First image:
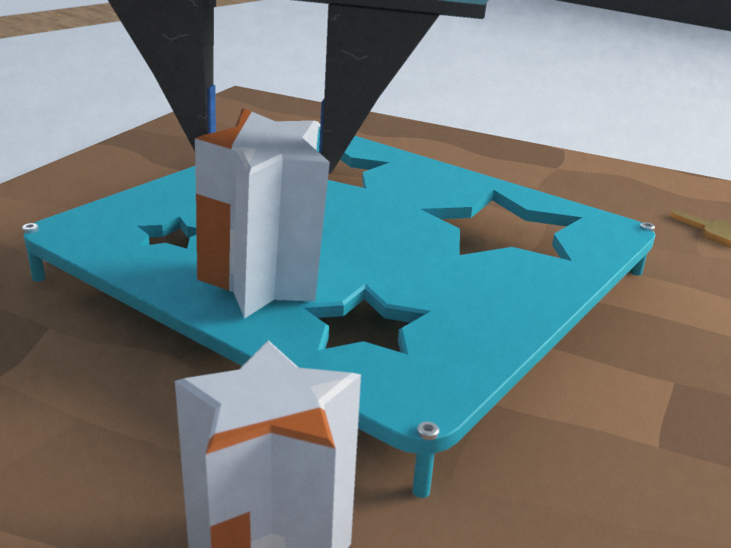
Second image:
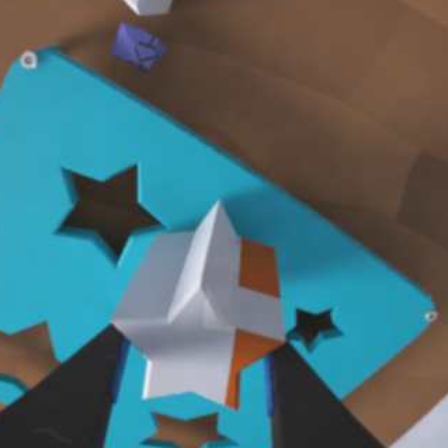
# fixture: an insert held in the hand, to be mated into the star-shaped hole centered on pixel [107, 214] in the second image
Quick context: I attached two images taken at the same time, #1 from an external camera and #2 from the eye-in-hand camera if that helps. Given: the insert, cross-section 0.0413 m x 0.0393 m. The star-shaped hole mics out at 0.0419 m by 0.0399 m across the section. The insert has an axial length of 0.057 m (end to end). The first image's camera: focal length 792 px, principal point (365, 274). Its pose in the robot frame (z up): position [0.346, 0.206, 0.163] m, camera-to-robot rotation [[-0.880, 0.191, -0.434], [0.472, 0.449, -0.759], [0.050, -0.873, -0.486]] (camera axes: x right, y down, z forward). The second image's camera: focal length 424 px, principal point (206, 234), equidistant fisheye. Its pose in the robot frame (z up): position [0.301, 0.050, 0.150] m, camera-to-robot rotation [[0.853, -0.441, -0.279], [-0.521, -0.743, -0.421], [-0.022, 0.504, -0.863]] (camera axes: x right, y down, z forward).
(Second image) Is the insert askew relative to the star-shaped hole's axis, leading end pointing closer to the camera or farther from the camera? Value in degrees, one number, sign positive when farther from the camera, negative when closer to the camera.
+7.1
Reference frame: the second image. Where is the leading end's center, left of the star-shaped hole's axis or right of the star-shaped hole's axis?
Right
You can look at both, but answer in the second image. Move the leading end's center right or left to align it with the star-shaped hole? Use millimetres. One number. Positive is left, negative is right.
+39.9
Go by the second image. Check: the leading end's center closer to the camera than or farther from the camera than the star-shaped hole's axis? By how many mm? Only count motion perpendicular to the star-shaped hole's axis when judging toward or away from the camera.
Farther, 5.7 mm
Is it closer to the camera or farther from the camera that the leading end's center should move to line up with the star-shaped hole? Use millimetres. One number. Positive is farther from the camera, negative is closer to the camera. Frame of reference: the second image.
-5.7
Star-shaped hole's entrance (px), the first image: (364, 319)
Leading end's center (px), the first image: (260, 281)
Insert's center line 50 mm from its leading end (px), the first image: (266, 156)
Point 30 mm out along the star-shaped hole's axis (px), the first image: (368, 238)
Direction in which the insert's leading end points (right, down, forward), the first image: [-0.12, 0.79, 0.61]
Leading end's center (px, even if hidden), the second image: (213, 257)
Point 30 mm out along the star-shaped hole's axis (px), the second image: (84, 262)
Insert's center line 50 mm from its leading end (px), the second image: (197, 341)
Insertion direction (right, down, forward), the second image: [0.02, -0.50, 0.86]
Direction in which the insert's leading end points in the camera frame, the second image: [0.10, -0.37, 0.92]
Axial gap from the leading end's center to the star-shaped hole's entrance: 2.9 mm
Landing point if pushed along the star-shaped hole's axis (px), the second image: (214, 252)
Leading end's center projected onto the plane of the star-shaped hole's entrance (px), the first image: (260, 288)
